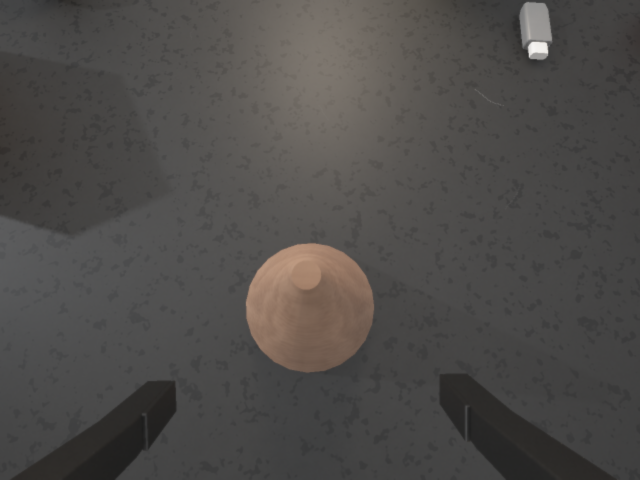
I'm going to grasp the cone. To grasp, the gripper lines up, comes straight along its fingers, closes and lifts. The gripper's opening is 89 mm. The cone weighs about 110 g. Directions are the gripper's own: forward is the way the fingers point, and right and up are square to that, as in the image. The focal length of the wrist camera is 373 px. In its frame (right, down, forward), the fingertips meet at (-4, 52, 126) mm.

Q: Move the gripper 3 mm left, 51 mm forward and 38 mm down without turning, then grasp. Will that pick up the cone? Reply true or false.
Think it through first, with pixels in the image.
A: Open fingertips: (212, 424) and (398, 419)
Their height above the table: 40 mm
Way in: clear.
Between the pads: nothing. They close 39 mm to the side of it.
Answer: false

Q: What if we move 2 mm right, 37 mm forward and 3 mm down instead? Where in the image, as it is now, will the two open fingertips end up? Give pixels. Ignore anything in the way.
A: (211, 362) and (414, 357)

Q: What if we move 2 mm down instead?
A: (176, 401) and (439, 395)
